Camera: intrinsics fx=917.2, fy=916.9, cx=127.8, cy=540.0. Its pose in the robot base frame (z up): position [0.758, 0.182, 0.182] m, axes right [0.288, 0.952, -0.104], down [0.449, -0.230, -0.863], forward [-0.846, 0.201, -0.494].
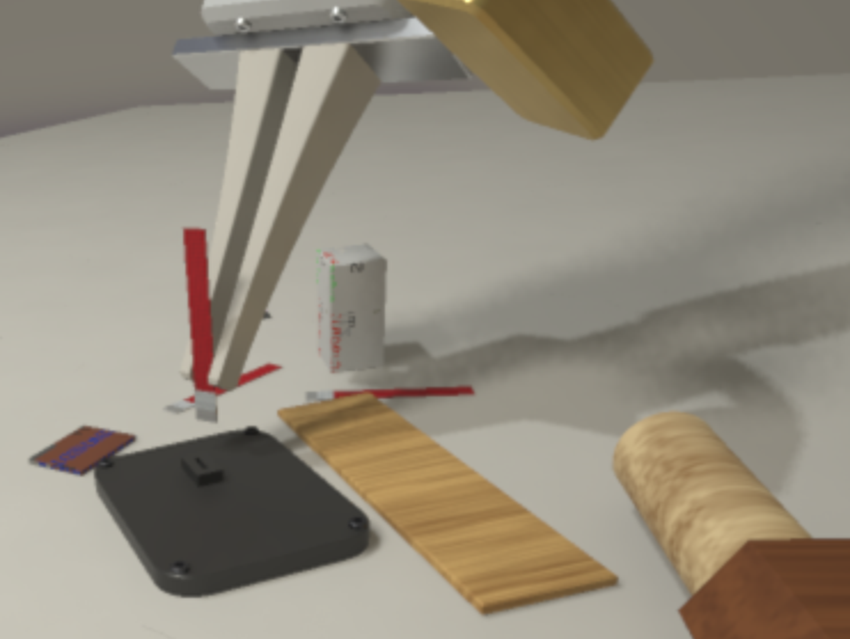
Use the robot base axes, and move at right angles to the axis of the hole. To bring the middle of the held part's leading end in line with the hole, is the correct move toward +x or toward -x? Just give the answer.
+x
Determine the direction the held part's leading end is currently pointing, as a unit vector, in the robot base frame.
[0.00, 0.00, -1.00]
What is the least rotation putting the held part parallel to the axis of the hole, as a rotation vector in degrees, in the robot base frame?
[0, 0, 0]
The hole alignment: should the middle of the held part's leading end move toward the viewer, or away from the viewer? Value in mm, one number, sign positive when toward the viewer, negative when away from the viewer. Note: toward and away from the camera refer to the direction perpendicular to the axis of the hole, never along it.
17.9
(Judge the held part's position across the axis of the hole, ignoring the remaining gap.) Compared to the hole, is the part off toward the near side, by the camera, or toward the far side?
Toward the far side, 17.9 mm.
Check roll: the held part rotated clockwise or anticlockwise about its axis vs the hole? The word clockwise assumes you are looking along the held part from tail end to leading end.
Anticlockwise
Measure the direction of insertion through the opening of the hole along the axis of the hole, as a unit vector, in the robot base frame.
[0.00, 0.00, -1.00]
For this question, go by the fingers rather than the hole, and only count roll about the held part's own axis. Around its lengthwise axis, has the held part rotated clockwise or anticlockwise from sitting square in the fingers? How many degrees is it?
Unclear from this view: somewhere between 22° clockwise and 22° anticlockwise. A closer look or another angle would help.
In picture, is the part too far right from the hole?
Yes
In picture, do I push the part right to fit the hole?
No
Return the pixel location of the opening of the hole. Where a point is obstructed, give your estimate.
(201, 462)
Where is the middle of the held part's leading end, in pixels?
(207, 420)
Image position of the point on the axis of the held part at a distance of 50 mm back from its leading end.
(196, 263)
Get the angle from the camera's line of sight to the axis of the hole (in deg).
65°
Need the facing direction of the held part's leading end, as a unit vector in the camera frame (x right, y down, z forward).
[0.10, 0.86, 0.49]
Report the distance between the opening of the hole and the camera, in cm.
28.4 cm
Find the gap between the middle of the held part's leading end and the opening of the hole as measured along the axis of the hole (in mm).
6.3 mm
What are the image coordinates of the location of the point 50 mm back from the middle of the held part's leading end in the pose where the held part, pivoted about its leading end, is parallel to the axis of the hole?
(196, 263)
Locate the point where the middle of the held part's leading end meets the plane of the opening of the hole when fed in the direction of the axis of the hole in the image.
(208, 438)
